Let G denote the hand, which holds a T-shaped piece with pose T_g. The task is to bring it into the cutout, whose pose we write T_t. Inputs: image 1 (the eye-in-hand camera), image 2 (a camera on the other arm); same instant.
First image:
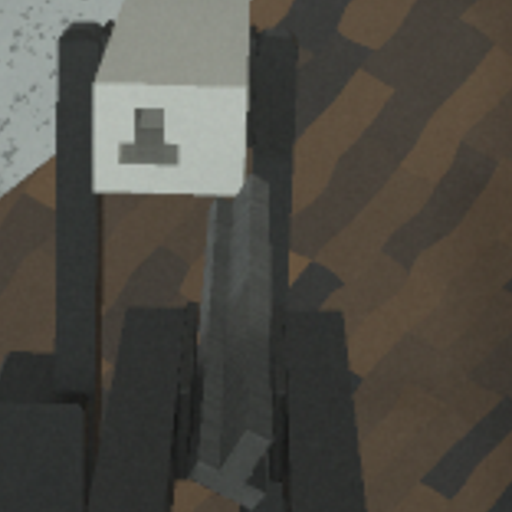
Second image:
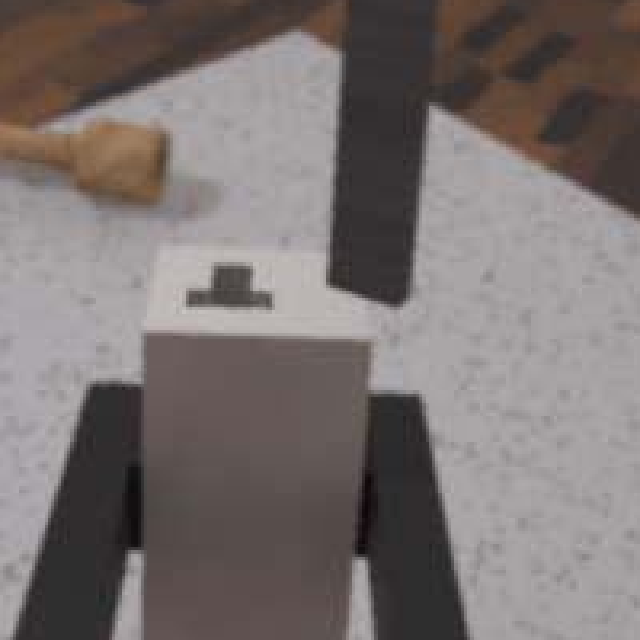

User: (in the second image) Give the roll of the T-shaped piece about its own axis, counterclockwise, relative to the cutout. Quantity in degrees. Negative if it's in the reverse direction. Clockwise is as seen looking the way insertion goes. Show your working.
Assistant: Across its tip, its midline runs from (344, 271) to (416, 294)
Matched to the cutout, that would run from (339, 281) to (419, 284)
So it's rolled about 29° clockwise
Final answer: -29
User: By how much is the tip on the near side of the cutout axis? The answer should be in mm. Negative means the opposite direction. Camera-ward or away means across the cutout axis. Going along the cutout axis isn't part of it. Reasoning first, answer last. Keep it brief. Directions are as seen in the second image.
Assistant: The second image: tip at (379, 282), cutout at (231, 285)
The first image: tip at (246, 198), cutout at (149, 136)
Let g be the gap along the axis, d the offset away from the second image's camera, and s the offset to the right in the second image
s ≈ 14.7 mm
In the second image it looks 0.7 mm out along the axis: 0.86 g + 0.5 d - 0.03 s = 0.7
In the first image it looks 6.0 mm out along the axis: 0.38 g - 0.92 d - 0.13 s = 6.0
Solving: g = 5.1 mm, d = -6.5 mm
Final answer: +6.5
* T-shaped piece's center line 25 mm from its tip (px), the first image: (244, 279)
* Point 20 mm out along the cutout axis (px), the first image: (137, 192)
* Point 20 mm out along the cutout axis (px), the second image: (237, 105)
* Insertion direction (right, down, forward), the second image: [-0.06, 0.91, 0.40]
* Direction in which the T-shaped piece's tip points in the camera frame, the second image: [-0.06, 0.91, 0.40]
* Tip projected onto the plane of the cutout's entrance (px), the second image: (375, 328)
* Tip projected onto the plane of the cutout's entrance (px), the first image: (246, 183)
